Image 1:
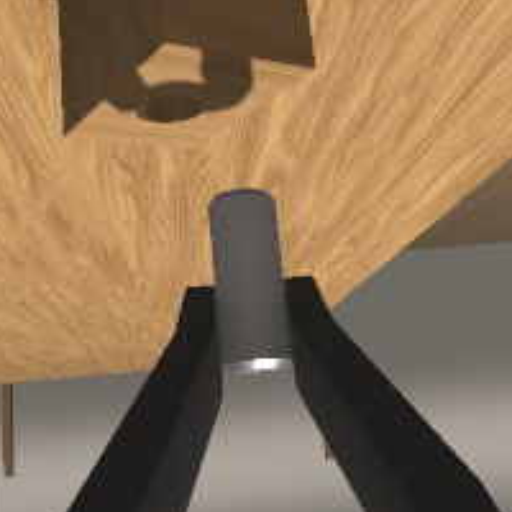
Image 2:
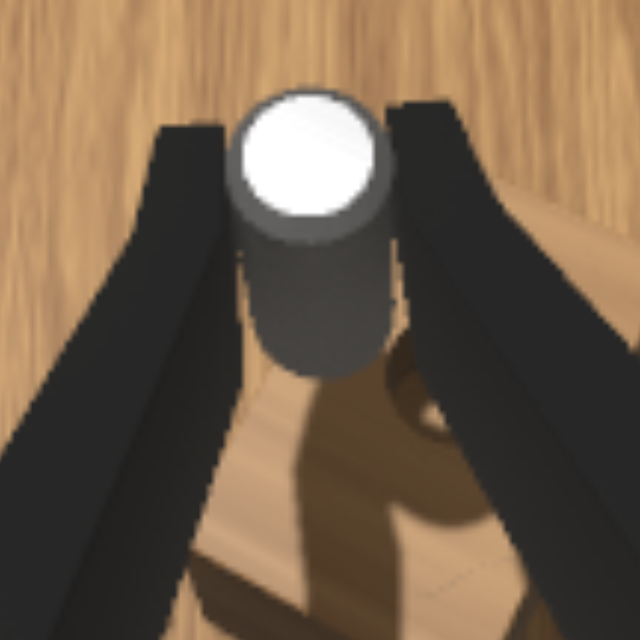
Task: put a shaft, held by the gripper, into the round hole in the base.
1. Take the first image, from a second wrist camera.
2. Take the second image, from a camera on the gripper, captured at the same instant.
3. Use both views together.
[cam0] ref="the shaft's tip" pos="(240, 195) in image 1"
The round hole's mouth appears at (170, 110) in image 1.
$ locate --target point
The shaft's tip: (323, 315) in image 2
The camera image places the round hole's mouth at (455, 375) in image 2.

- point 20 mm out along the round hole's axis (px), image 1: (175, 184)
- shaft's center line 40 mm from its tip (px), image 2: (309, 169)
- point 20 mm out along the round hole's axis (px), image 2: (459, 318)
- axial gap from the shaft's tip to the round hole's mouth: 24.6 mm
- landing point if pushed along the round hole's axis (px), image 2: (330, 385)
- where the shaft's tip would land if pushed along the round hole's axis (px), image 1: (231, 104)
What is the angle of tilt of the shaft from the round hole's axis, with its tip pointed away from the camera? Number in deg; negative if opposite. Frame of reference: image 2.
0
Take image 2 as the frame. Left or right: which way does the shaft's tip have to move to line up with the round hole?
right
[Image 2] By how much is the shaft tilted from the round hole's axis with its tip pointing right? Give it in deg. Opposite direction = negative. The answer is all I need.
0
